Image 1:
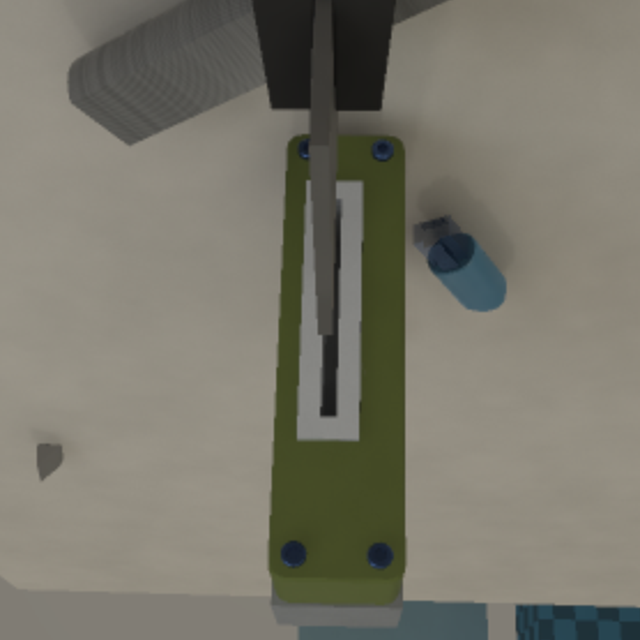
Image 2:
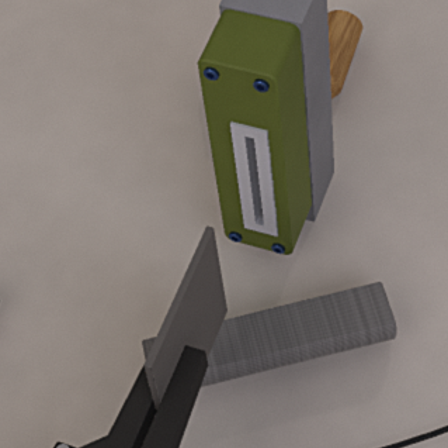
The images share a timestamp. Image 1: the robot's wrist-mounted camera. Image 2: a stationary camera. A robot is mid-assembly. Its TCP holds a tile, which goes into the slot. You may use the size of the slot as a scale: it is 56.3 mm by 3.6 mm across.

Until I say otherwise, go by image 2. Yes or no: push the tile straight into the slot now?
Yes. It's lined up and straight, so guide it straight in.
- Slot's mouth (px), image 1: (331, 303)
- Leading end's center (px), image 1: (328, 206)
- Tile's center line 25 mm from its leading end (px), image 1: (327, 122)
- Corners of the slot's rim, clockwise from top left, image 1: (326, 198), (341, 198), (336, 417), (320, 416)
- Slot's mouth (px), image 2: (254, 183)
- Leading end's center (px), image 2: (217, 269)
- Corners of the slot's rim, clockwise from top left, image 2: (244, 136), (254, 138), (264, 226), (255, 223)
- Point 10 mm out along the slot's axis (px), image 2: (245, 204)
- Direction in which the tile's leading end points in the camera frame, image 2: [0.34, -0.75, 0.57]
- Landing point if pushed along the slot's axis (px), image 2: (255, 183)
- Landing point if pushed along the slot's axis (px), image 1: (330, 302)
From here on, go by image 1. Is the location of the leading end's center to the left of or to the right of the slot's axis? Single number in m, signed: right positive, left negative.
0.000
